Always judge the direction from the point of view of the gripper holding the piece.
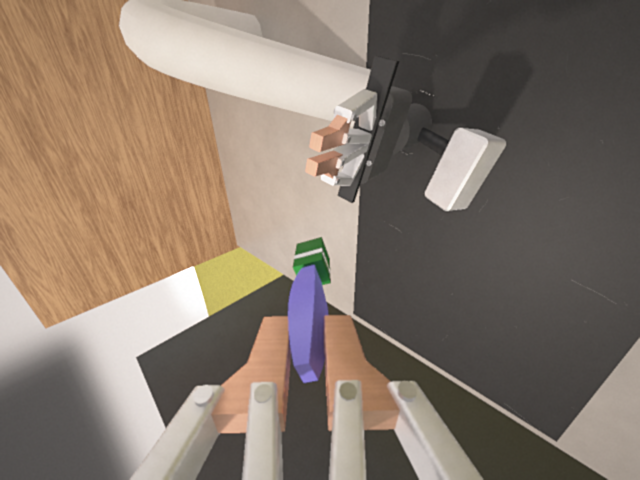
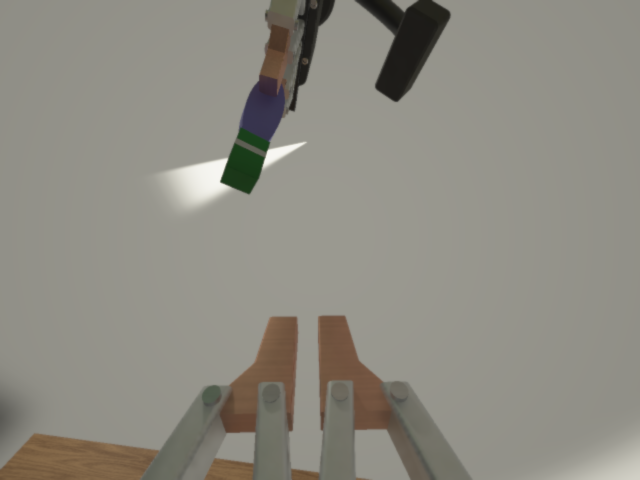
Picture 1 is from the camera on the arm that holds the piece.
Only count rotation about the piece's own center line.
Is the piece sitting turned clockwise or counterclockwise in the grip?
counterclockwise
